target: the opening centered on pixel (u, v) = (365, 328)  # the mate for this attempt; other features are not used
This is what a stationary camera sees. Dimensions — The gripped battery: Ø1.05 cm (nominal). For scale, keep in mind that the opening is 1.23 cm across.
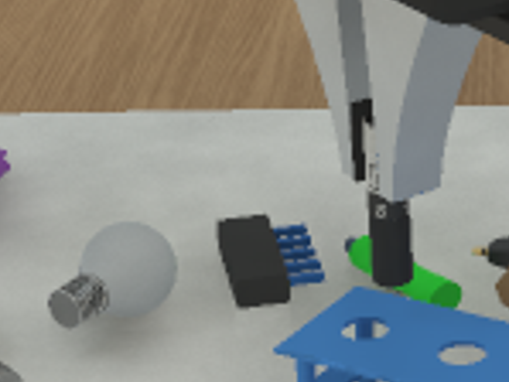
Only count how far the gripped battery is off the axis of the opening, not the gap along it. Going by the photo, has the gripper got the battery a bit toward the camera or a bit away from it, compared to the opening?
A bit away from the camera, 9 mm.
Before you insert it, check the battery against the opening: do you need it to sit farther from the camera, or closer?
Closer
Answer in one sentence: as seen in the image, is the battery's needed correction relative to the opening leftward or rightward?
Its needed correction is leftward.
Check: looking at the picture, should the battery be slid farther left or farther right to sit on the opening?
Farther left
